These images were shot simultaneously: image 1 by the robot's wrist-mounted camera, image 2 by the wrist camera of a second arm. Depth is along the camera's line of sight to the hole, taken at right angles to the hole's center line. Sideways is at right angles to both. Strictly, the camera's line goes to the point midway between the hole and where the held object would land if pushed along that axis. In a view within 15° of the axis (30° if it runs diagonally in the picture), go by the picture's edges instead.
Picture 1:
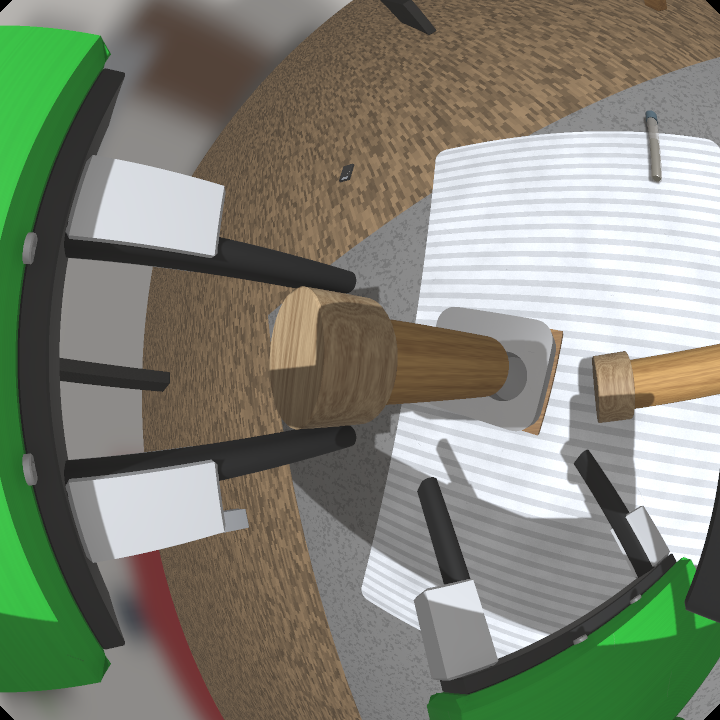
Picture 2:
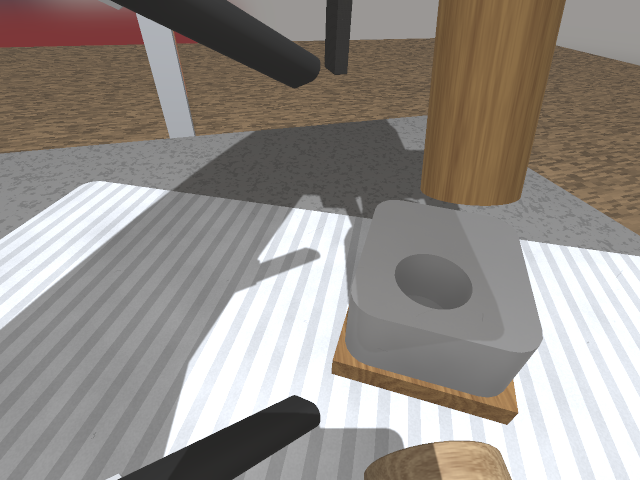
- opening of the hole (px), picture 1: [503, 376]
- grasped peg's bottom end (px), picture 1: [482, 366]
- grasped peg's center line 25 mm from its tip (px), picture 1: [450, 364]
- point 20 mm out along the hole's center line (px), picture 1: [494, 373]
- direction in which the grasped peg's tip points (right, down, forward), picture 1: [0.82, 0.04, 0.57]
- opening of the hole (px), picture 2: [432, 279]
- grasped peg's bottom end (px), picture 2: [468, 191]
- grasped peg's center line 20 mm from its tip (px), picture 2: [479, 123]
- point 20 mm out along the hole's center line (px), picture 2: [446, 239]
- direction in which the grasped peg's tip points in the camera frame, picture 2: [0.03, 0.91, 0.42]
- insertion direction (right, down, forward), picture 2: [-0.03, 0.76, 0.64]
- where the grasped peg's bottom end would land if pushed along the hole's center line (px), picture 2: [437, 277]
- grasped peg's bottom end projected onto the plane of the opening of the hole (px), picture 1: [501, 373]

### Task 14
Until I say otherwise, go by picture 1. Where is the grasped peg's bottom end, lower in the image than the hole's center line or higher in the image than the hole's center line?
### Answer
higher

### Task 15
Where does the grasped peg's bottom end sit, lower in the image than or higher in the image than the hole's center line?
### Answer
higher

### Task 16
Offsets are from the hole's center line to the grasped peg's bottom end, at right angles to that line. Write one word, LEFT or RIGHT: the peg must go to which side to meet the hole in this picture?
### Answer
RIGHT

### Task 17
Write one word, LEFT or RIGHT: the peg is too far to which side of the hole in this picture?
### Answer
LEFT

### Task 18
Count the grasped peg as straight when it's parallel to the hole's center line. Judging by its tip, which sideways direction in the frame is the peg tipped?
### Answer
Right

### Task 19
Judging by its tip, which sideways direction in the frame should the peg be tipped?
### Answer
Left

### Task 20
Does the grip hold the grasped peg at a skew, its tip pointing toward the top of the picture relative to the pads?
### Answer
no

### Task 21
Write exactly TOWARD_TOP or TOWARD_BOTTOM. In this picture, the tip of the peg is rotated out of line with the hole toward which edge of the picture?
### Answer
TOWARD_TOP

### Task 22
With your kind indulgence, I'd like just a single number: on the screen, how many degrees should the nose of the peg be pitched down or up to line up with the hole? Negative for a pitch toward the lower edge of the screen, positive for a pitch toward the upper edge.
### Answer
-3°
